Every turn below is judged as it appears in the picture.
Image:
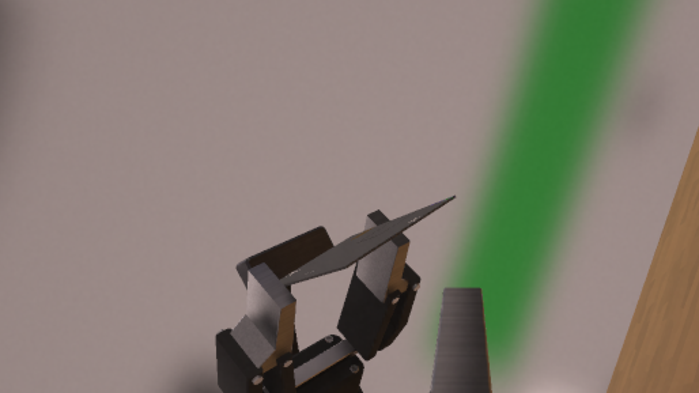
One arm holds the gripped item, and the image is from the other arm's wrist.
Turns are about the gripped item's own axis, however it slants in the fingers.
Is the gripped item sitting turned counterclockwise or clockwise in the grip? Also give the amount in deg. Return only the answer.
5 deg counterclockwise
